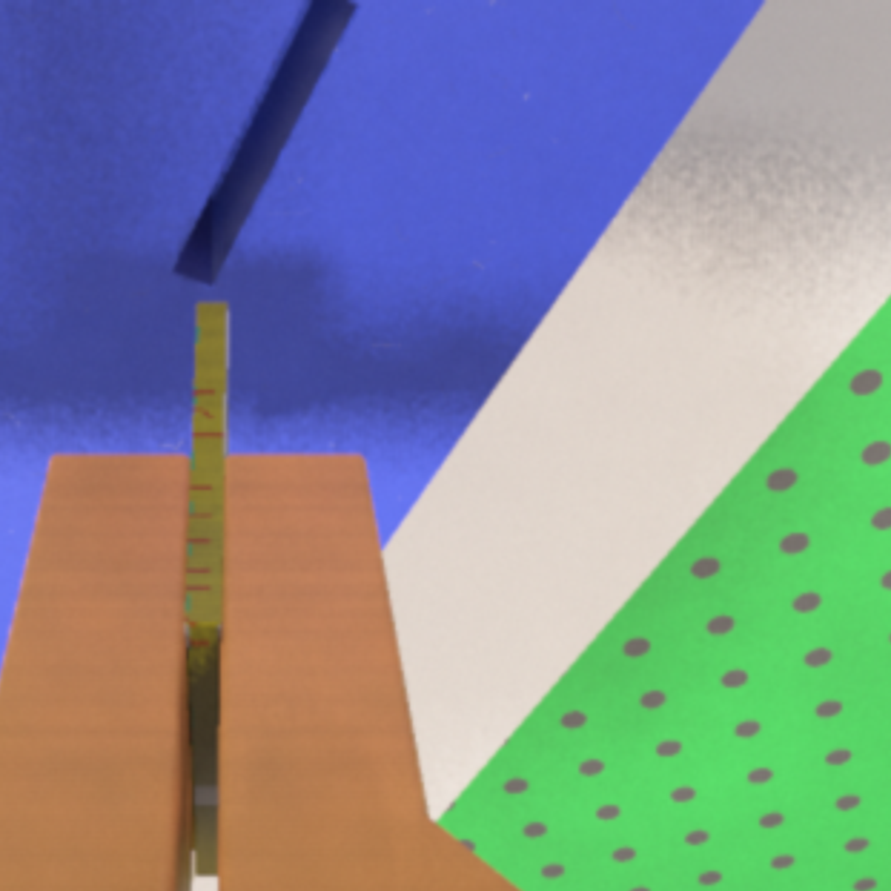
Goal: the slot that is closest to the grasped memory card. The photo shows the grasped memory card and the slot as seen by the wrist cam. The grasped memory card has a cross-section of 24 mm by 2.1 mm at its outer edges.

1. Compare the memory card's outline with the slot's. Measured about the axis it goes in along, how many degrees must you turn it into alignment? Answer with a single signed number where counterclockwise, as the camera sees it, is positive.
-25 degrees
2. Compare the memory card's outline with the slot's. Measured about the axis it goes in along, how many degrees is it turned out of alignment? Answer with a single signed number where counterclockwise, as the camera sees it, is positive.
+25 degrees
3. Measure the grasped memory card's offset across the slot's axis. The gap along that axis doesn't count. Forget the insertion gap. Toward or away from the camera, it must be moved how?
Toward the camera
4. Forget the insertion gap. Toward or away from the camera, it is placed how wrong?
Too far away from the camera
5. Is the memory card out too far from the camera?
Yes
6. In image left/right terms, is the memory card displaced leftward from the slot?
Yes
